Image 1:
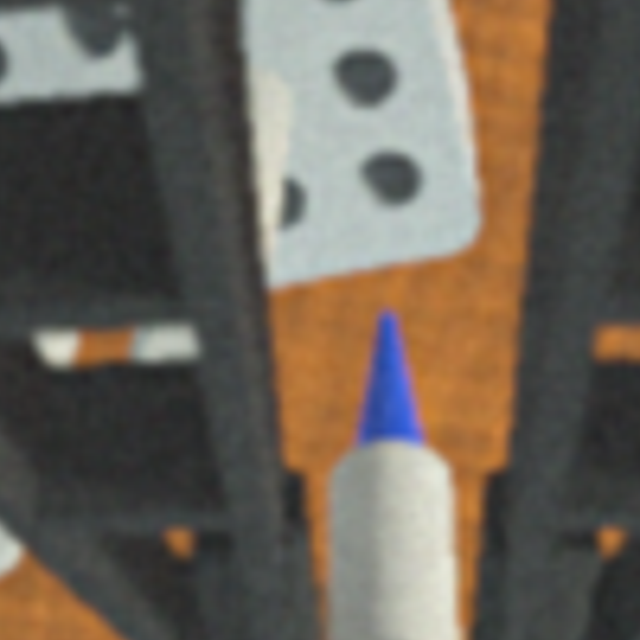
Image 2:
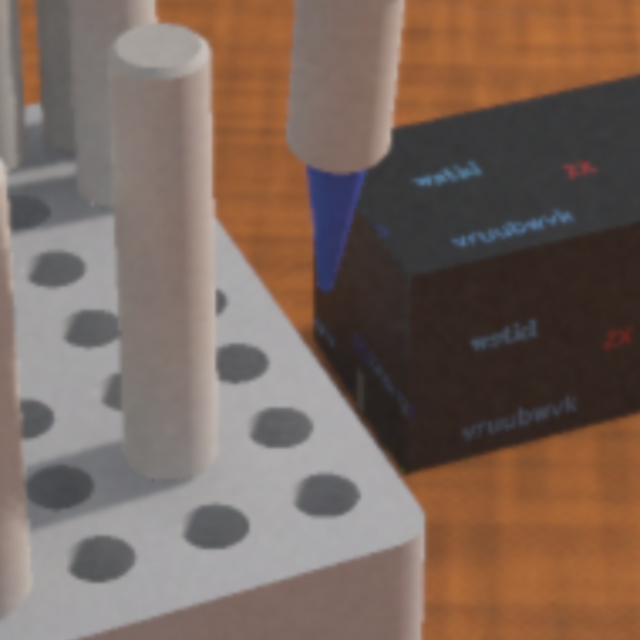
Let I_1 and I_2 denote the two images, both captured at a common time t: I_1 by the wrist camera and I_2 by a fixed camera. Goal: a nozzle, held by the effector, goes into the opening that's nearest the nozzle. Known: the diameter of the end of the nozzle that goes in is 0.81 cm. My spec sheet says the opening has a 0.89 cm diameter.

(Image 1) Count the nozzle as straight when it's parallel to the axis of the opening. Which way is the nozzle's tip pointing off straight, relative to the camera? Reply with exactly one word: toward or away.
toward

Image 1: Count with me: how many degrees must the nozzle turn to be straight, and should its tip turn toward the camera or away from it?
11 degrees, away from the camera.

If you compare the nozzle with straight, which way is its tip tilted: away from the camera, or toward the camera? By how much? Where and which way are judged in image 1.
Toward the camera, 11 degrees
